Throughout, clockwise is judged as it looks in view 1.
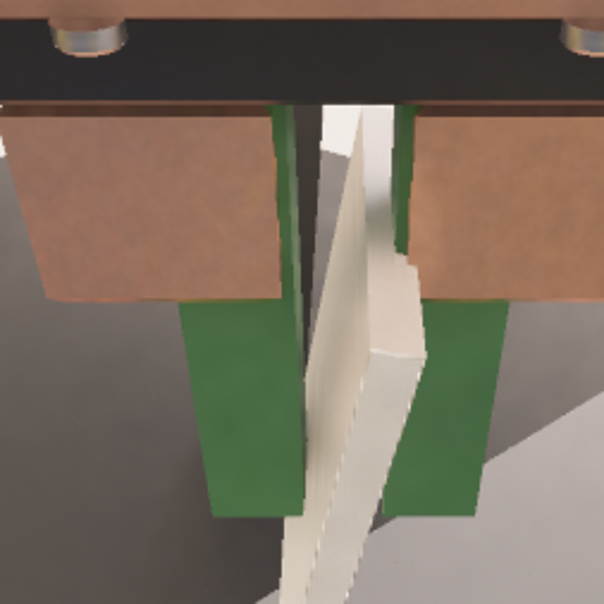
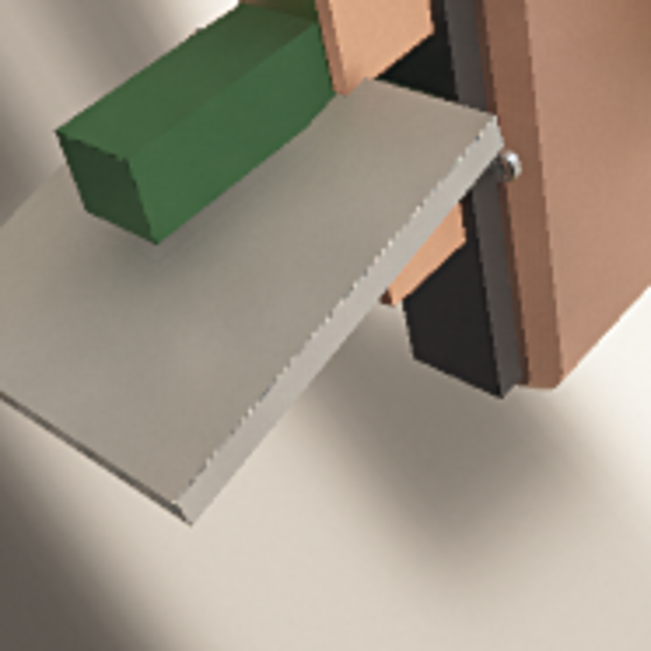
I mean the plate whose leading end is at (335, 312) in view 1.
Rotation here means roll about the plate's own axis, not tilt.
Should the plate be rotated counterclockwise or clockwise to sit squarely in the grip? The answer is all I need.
Counterclockwise
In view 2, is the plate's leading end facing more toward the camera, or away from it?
Toward
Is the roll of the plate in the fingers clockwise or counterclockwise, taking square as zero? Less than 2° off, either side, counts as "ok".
Clockwise
